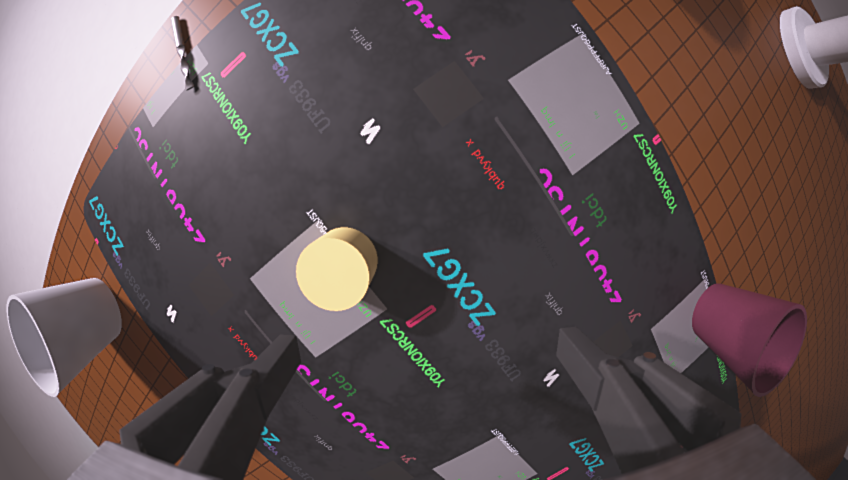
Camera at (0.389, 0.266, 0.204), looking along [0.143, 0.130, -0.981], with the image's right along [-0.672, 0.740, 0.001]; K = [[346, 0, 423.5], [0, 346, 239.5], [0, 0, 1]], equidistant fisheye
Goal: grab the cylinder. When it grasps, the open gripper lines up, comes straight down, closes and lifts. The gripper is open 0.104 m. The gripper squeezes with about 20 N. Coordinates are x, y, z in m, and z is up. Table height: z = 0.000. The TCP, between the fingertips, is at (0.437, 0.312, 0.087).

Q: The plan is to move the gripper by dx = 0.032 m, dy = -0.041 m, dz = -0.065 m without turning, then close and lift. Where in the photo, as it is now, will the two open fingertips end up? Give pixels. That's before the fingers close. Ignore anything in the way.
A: (254, 286) and (427, 285)

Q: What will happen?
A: It's held firmly, and lifts cleanly.
